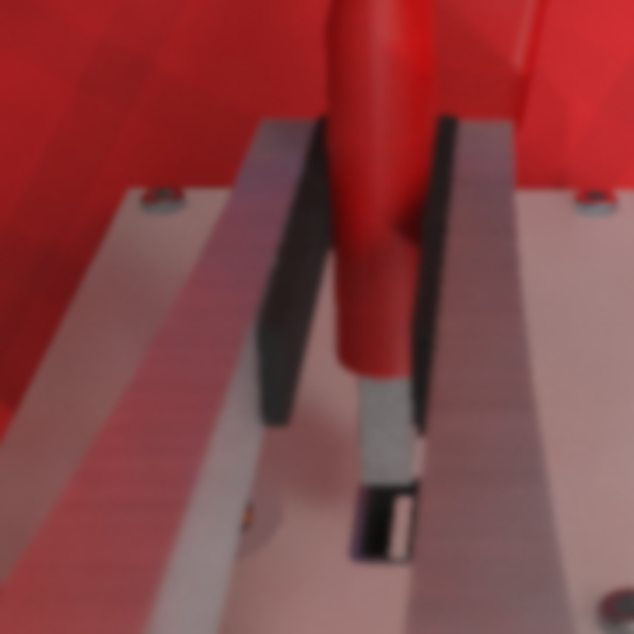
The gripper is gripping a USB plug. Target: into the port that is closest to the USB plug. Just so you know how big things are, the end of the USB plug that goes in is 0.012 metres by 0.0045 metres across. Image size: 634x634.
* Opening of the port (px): x=391, y=518
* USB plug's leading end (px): x=391, y=450
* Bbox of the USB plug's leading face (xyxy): [360, 416, 419, 486]
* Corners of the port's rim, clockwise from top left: x=369, y=481, x=422, y=482, x=414, y=558, x=358, y=558
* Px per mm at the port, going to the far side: 6.1
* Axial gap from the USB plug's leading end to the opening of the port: 7 mm
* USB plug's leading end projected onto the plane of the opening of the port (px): x=392, y=518
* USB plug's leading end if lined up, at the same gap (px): x=389, y=450
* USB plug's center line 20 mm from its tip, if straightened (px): x=385, y=250
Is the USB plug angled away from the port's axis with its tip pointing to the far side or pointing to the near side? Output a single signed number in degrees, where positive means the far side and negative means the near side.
0
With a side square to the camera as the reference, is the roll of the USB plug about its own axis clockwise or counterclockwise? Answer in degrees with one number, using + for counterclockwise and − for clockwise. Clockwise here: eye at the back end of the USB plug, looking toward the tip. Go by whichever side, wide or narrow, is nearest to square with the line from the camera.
-5
